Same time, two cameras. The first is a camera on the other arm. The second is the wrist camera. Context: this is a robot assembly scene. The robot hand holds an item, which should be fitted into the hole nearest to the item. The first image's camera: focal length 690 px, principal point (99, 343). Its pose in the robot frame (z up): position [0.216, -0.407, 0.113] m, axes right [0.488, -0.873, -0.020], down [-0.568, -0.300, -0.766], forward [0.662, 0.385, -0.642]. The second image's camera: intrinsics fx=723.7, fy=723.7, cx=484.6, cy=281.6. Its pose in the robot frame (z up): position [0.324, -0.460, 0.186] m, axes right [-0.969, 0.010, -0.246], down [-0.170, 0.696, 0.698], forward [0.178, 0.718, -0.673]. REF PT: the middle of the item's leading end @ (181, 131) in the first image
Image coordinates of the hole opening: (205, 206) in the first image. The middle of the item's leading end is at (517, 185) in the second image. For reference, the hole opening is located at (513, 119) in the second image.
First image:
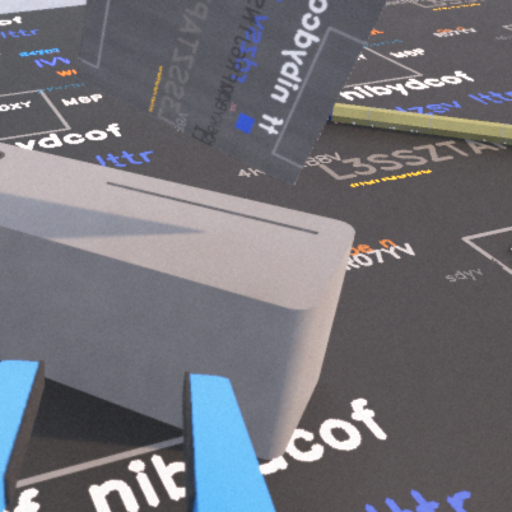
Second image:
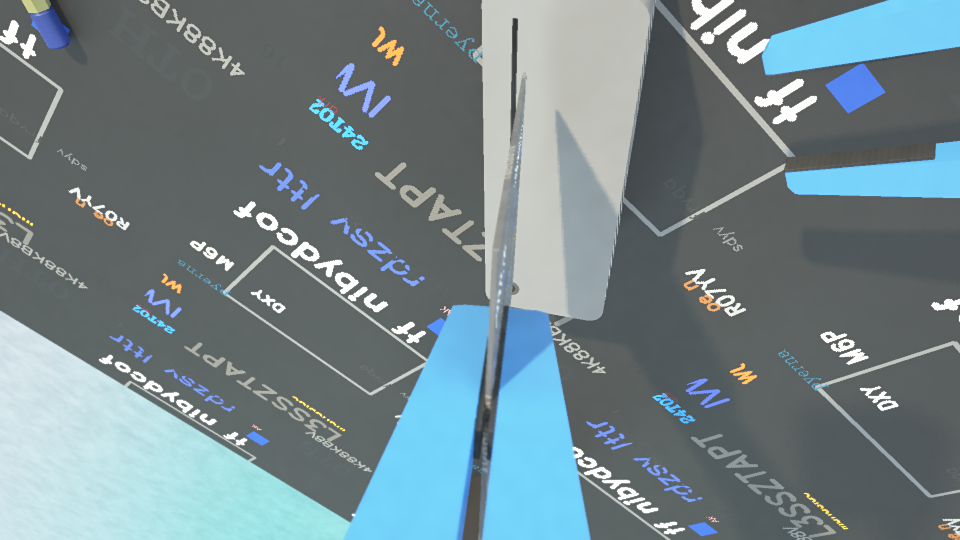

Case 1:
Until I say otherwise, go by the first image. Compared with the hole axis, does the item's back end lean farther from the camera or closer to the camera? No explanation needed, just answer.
closer
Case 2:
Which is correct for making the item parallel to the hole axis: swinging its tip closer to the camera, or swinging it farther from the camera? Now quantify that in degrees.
14° closer
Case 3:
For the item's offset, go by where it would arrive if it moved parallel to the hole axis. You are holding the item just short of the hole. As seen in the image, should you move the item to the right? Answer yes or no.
Yes
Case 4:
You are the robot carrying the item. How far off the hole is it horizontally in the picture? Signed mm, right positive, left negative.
-7 mm
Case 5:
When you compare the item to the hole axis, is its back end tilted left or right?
right
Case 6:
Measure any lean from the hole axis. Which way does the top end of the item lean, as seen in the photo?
Right
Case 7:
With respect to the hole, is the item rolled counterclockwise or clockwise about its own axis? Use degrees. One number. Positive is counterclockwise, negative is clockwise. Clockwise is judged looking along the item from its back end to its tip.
0
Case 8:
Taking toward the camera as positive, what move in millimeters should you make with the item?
-3 mm
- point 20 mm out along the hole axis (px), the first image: (212, 125)
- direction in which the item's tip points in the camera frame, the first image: [-0.15, 0.56, 0.82]
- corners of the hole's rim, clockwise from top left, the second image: (512, 21), (517, 22), (513, 200), (509, 199)
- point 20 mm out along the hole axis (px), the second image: (494, 166)
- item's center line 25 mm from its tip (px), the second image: (511, 230)
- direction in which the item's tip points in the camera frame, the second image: [0.09, -0.50, 0.86]
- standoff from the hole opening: 20 mm
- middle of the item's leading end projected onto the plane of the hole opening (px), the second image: (534, 138)
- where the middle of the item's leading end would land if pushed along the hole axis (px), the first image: (176, 212)
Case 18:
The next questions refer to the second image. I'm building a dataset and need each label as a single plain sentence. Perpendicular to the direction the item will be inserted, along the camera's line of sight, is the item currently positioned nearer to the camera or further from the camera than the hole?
It is positioned further from the camera.
